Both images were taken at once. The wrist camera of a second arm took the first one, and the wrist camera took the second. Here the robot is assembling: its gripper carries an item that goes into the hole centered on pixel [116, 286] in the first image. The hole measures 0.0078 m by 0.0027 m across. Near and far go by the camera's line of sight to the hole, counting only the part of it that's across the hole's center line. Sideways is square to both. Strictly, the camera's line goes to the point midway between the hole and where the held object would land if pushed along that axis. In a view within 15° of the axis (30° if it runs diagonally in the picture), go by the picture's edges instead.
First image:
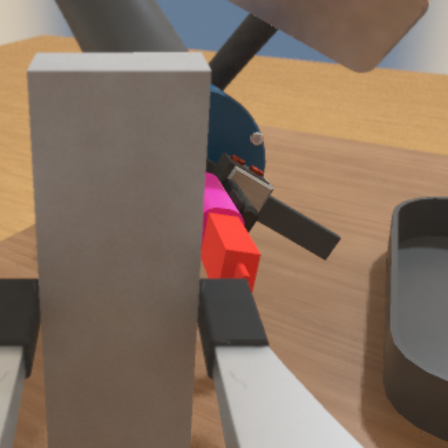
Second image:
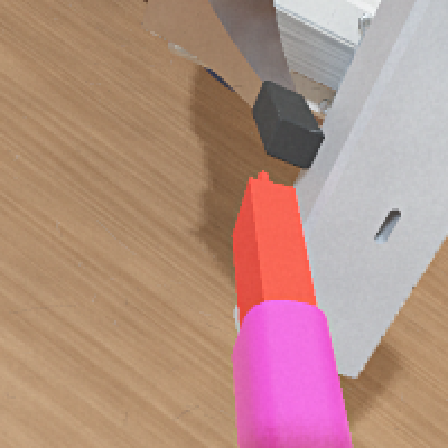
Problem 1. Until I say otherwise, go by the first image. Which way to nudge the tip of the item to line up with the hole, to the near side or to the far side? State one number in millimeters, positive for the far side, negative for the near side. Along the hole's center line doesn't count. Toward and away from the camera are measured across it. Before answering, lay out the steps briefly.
The first image: tip at (243, 290), hole at (116, 286)
The second image: tip at (259, 187), hole at (387, 226)
Let g be the gap along the axis, d the offset away from the first image's camera, and s the offset to the right in the first image
s ≈ 26.0 mm
In the first image it looks -0.6 mm out along the axis: 0.5 g - 0.85 d + 0.16 s = -0.6
In the second image it looks -17.4 mm out along the axis: 0.56 g + 0.34 d - 0.76 s = -17.4
Solving: g = 0.6 mm, d = 6.0 mm
So: -6.0
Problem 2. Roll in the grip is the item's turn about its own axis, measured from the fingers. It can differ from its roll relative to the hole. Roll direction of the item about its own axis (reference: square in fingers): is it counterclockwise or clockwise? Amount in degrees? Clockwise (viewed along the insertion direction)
Clockwise, 22°
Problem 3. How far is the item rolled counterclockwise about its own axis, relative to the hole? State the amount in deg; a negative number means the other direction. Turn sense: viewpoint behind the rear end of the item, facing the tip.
9
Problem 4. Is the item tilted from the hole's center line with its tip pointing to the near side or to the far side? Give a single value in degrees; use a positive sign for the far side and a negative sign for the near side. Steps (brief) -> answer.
Tip at (243, 290)
50 mm back along its center line: (213, 223)
If it were straight, that would be at (213, 197)
The difference has a component of 24.6 px to the far side
At about 3.29 px/mm, that's 24.6 / 3.29 = 7.5 mm
Its rear end leans asin(7.5 / 50) = 9° that way, so its tip points to the near side
So: -9
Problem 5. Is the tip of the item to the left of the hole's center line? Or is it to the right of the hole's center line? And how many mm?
Right, 26.0 mm
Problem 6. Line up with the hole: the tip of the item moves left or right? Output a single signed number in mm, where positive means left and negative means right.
26.0
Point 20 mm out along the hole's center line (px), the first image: (116, 243)
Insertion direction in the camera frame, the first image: [-0.01, 0.42, -0.91]
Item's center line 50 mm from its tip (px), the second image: (288, 409)
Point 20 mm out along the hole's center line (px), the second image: (419, 283)
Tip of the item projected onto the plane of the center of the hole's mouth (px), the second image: (259, 186)
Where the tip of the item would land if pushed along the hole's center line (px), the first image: (244, 291)
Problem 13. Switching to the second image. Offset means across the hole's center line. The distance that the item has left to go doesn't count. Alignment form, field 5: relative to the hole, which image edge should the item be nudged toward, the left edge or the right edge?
Right edge
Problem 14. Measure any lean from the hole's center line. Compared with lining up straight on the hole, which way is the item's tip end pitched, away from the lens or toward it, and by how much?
Toward the lens, 6°
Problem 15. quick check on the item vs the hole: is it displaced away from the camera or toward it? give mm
toward the camera, 19.1 mm
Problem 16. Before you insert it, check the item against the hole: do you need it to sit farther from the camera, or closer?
Farther
